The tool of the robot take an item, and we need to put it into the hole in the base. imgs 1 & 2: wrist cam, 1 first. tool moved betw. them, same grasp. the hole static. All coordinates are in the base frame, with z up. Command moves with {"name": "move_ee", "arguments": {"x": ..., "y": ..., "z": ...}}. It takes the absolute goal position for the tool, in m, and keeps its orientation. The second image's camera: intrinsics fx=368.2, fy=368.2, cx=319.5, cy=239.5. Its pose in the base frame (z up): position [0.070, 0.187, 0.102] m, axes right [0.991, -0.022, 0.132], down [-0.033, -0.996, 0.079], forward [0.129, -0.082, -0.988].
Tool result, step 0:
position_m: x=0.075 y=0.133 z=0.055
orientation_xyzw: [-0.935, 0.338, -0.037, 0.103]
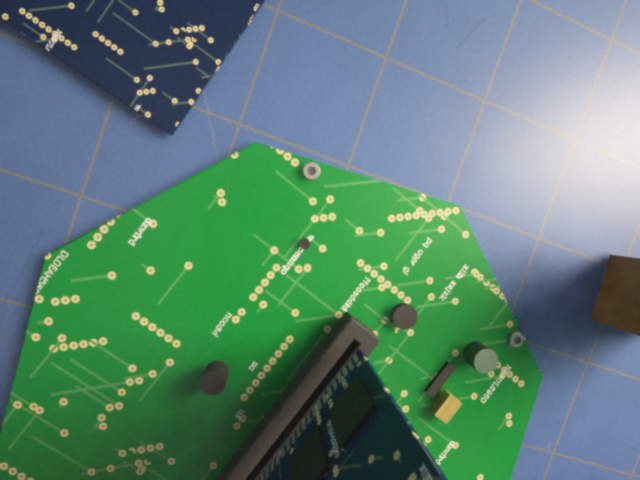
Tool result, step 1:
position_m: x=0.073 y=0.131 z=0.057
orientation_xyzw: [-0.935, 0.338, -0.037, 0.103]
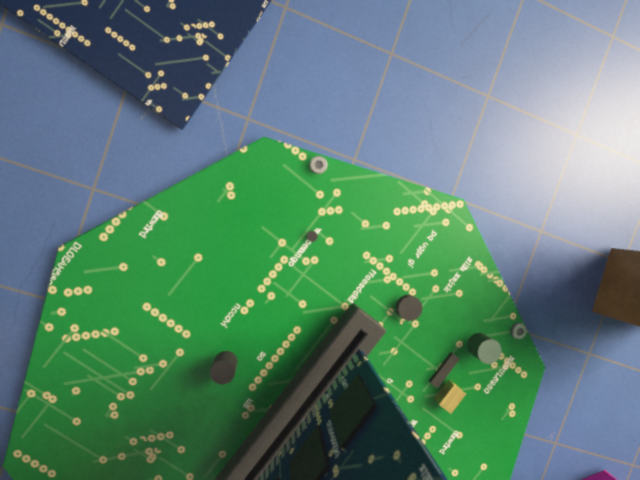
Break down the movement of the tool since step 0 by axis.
x=-0.002 y=-0.002 z=0.002
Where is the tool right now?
x=0.073 y=0.131 z=0.057
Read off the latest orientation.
[-0.935, 0.338, -0.037, 0.103]
